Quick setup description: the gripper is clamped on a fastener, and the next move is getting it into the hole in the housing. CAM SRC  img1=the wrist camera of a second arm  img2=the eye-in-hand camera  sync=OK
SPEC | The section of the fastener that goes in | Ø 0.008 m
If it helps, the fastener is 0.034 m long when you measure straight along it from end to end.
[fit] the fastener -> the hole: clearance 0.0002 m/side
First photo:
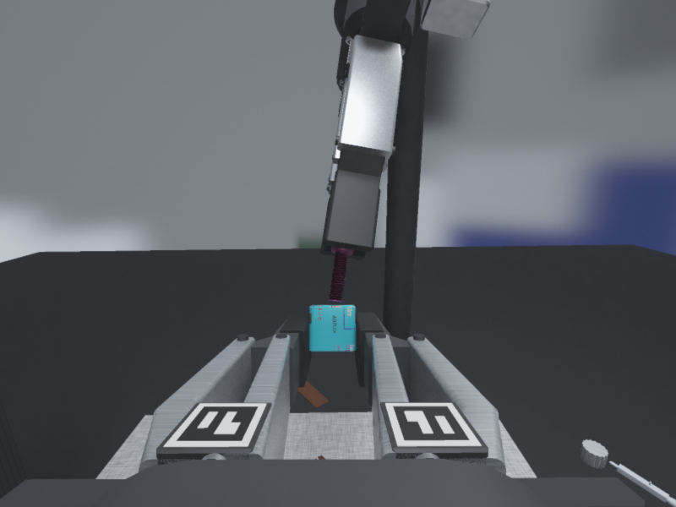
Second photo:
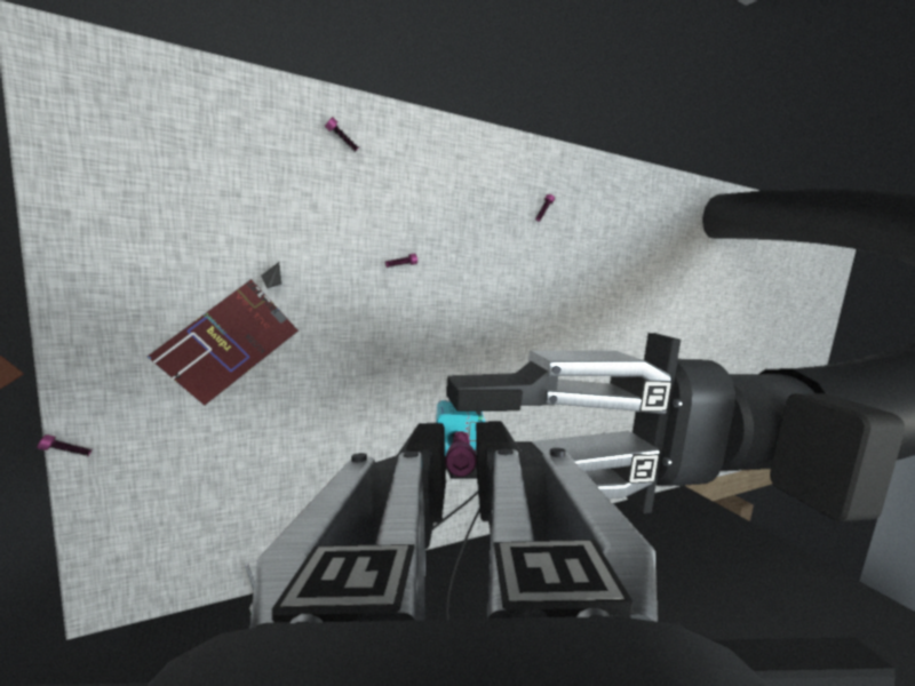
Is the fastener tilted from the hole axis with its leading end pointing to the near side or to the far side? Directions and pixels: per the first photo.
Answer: near side
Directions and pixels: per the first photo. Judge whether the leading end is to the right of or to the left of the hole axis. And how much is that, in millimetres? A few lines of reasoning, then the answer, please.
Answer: Leading end at (335, 301), hole at (330, 305)
Gap along the axis ≈ 2.0 mm
Pushed straight in, it lands at (335, 305)
Its miss has a component of 4.7 px right
Scale that way ≈ 1.85 px/mm
Offset = 4.7 / 1.85 = 2.5 mm
So: 2.5 mm right
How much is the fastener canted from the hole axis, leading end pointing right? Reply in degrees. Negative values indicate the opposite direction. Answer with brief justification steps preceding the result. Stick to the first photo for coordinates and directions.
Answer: Leading end at (335, 301)
30 mm back along its center line: (342, 248)
If it were straight, that would be at (335, 246)
The difference has a component of 7.5 px right
At about 1.8 px/mm, that's 7.5 / 1.8 = 4.2 mm
Its tail end leans asin(4.2 / 30) = 8° that way, so its leading end points left
So: -8
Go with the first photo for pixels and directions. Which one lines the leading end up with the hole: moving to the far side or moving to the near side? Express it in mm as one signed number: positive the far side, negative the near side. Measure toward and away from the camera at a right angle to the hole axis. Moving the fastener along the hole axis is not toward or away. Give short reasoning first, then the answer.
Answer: The first photo: leading end at (335, 301), hole at (330, 305)
The second photo: leading end at (461, 438), hole at (455, 441)
Let g be the gap along the axis, d the offset away from the first photo's camera, and s the offset to the right in the first photo
s ≈ 2.5 mm
In the first photo it looks 2.0 mm out along the axis: 1.0 g + 0.02 d = 2.0
In the second photo it looks 2.9 mm across the axis (right is positive): -0.99 d + 0.17 s = 2.9
Solving: g = 2.0 mm, d = -2.5 mm
So: 2.5
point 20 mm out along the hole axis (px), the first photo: (330, 269)
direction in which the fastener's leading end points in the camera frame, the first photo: [-0.14, 0.97, -0.22]
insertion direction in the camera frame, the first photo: [0.00, 0.99, -0.14]
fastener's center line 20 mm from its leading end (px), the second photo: (461, 451)
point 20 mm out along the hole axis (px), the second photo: (457, 460)
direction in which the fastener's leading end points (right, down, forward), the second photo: [0.01, -0.04, 1.00]
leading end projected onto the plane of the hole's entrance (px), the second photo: (461, 437)
